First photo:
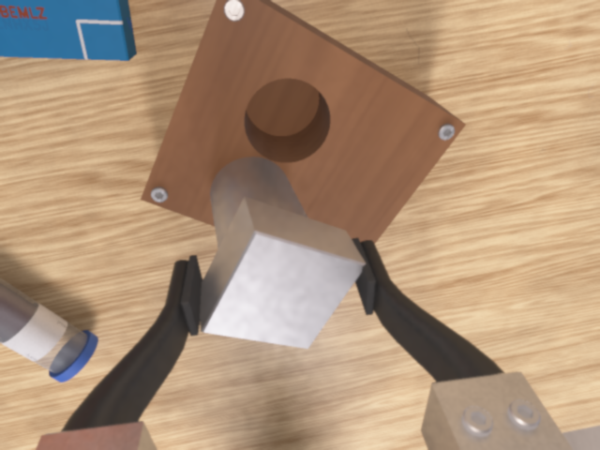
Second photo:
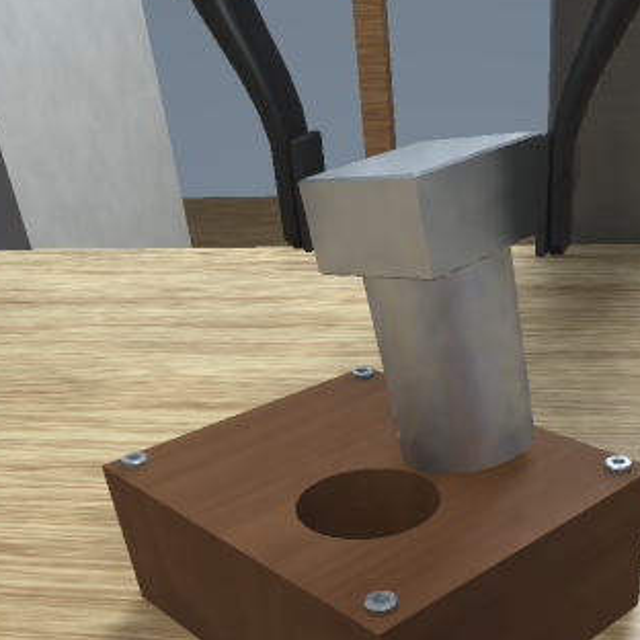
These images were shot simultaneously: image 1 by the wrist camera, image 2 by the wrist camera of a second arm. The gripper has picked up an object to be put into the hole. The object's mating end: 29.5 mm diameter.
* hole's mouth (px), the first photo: [287, 123]
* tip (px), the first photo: [250, 193]
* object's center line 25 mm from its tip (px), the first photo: [262, 230]
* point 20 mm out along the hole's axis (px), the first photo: [293, 145]
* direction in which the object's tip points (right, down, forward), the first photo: [-0.26, -0.54, 0.80]
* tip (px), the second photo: [468, 443]
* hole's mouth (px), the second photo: [368, 501]
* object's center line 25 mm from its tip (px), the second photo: [448, 330]
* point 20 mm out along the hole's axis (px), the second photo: [358, 408]
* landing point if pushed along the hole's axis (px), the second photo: [468, 453]
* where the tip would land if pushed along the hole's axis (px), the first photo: [250, 190]

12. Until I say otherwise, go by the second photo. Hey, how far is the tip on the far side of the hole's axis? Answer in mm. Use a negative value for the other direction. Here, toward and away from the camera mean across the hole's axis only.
+19.4

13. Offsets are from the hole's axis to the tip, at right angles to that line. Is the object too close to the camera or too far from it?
Too far

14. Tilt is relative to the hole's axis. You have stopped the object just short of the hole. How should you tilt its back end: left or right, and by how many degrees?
Right, 8°

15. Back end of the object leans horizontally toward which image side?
Left

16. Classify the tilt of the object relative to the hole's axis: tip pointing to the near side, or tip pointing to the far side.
near side
